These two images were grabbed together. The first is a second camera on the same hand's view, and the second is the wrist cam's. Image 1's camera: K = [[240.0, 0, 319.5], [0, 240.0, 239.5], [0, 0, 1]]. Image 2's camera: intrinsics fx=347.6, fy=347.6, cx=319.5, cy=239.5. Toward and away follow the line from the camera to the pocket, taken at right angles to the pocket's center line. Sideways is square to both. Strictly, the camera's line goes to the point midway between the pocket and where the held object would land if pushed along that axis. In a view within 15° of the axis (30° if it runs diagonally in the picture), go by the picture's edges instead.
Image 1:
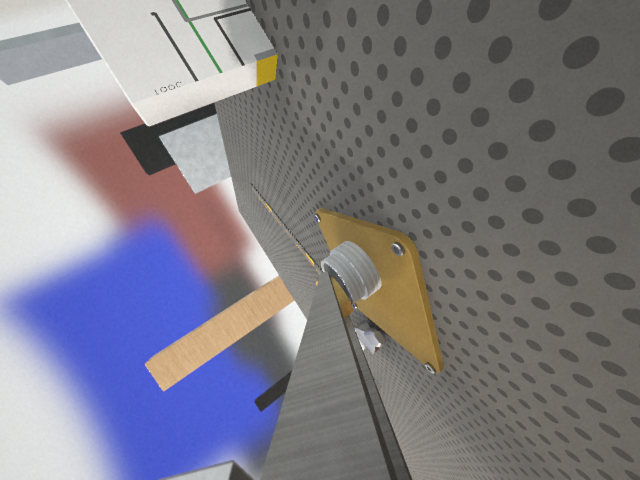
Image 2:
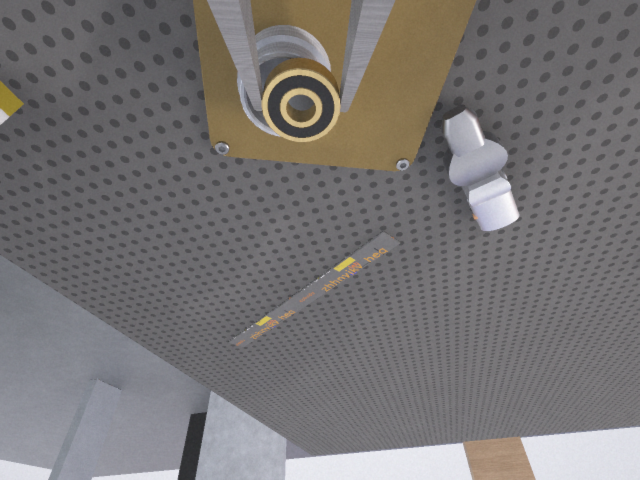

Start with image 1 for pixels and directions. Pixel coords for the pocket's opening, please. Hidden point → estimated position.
(335, 283)
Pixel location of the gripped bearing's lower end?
(339, 293)
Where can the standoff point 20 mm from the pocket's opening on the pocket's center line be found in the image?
(308, 302)
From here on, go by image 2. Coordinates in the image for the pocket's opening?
(284, 98)
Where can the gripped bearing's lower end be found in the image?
(301, 97)
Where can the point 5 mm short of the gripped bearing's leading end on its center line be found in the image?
(301, 104)
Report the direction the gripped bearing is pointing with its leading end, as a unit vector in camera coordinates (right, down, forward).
[-0.01, -0.76, 0.65]
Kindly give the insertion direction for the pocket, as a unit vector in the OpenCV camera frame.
[-0.03, -0.74, 0.67]
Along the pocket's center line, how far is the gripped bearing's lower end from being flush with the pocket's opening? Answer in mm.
1 mm
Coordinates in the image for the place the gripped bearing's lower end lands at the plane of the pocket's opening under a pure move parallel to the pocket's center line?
(301, 95)
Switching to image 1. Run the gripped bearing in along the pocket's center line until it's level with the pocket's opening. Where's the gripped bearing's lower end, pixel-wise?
(340, 291)
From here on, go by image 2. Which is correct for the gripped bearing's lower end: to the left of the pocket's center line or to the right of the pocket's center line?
right
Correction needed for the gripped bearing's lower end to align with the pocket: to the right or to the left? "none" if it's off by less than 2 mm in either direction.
left
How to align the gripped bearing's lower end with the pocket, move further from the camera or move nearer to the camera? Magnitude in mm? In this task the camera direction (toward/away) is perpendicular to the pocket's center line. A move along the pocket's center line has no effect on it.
further, 2 mm
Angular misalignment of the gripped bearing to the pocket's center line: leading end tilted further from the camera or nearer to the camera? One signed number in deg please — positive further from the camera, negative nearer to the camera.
-2
